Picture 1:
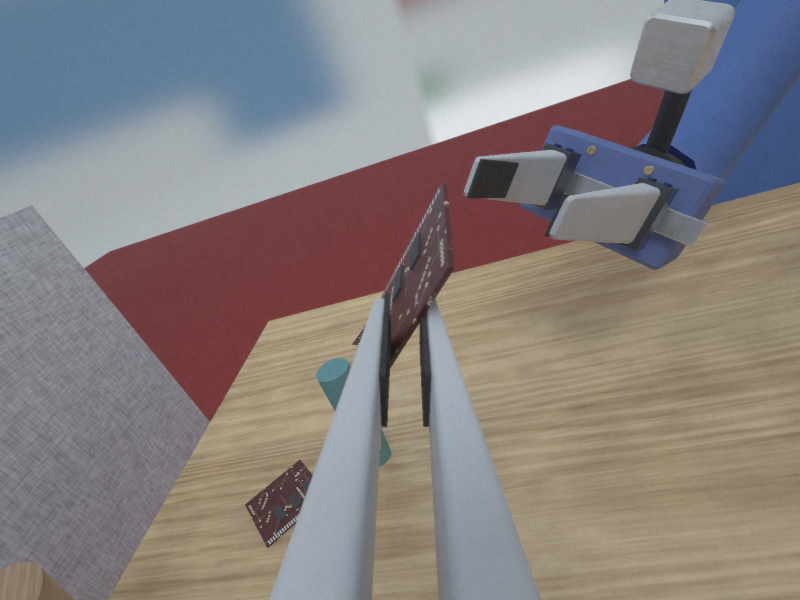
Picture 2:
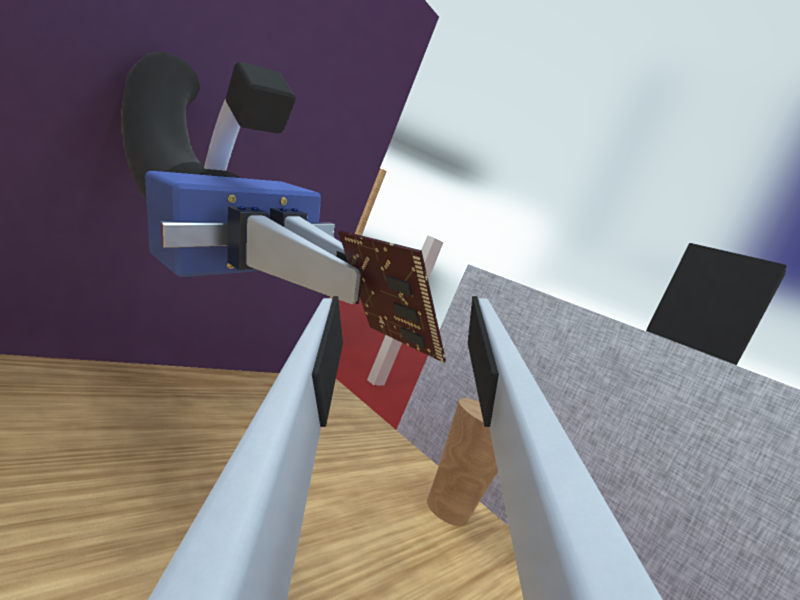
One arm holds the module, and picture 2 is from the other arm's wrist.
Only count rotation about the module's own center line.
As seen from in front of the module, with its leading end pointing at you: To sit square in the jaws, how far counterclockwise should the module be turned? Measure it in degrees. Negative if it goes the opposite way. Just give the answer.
-25
